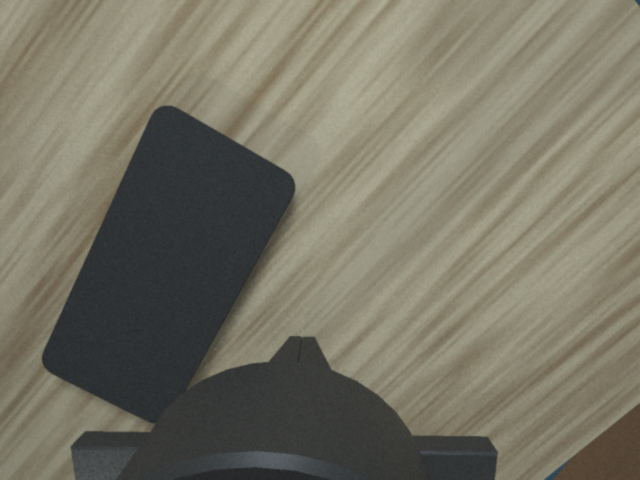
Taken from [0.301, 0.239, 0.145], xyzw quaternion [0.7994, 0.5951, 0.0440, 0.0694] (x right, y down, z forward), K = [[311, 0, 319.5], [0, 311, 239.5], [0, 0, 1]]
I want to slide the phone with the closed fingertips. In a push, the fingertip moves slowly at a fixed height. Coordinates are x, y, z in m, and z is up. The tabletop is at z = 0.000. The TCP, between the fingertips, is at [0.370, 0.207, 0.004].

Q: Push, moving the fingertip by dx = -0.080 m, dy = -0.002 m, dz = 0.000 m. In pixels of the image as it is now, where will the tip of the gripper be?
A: [244, 188]

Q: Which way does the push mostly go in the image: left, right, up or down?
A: up

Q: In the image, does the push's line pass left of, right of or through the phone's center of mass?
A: Right of it

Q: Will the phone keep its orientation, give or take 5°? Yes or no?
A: No
